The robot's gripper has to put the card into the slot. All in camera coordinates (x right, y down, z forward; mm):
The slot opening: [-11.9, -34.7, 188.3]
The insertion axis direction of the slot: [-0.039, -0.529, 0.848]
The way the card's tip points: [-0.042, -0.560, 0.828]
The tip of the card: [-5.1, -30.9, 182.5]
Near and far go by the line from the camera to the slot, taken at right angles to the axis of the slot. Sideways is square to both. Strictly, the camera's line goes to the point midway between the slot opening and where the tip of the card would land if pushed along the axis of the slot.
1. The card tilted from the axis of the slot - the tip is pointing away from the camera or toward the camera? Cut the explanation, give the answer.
Toward
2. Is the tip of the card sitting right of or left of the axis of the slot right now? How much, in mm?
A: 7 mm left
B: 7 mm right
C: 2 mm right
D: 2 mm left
B
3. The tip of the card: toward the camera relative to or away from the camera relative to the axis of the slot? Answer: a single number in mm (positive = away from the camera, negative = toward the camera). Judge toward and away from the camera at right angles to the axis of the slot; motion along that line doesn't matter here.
0
